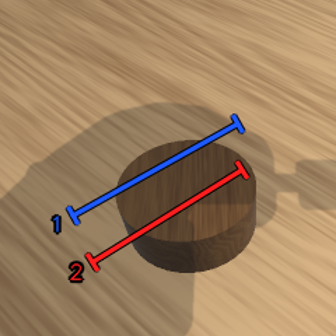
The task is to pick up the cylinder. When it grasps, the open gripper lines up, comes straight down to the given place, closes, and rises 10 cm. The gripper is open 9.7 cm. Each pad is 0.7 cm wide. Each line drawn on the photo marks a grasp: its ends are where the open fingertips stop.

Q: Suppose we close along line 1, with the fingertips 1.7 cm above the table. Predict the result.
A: It slips out as the fingers close.
